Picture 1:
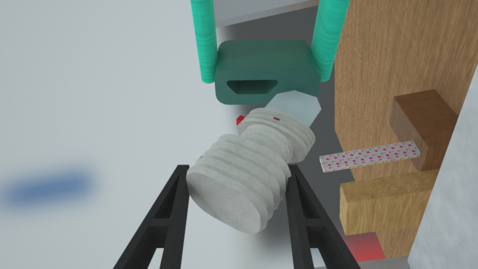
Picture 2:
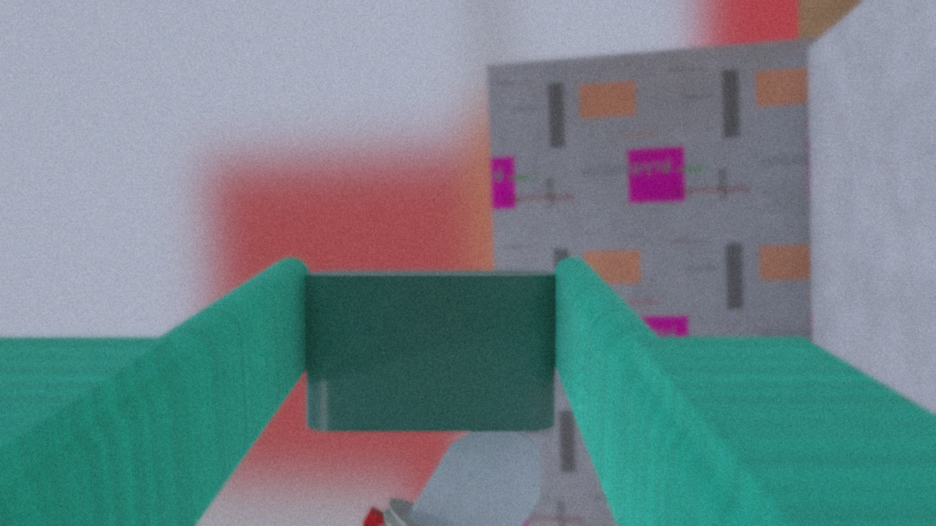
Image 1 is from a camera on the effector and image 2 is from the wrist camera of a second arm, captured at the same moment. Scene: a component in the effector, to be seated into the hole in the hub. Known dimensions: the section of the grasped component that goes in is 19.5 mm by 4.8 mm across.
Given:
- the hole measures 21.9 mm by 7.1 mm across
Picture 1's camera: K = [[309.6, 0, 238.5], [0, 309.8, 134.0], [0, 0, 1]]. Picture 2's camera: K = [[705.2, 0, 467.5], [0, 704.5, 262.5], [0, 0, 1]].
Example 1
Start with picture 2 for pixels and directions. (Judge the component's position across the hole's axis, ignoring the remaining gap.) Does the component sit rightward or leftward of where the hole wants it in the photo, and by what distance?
Rightward, 22.4 mm
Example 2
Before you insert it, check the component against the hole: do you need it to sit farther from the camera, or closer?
Closer
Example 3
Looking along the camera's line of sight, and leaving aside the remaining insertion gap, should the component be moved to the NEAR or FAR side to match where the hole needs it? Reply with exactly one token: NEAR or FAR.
NEAR
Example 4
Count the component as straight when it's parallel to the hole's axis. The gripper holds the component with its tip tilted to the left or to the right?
The tip is tilted to the right.
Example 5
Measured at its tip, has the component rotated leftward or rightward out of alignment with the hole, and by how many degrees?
Rightward, 31°
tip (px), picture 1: (305, 96)
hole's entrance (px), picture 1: (252, 87)
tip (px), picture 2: (517, 431)
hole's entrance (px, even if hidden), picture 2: (397, 418)
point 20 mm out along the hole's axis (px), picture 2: (397, 525)
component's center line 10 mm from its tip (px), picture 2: (489, 476)
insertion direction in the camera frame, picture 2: [0.00, -1.00, -0.04]
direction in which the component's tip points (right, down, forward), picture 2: [0.52, -0.85, -0.02]
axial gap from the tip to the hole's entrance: 3.2 mm
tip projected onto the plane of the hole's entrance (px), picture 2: (517, 414)
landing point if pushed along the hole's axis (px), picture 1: (303, 91)
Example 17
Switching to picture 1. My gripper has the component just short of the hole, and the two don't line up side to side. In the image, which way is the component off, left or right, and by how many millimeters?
Right, 21.4 mm
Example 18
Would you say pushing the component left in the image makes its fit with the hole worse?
No
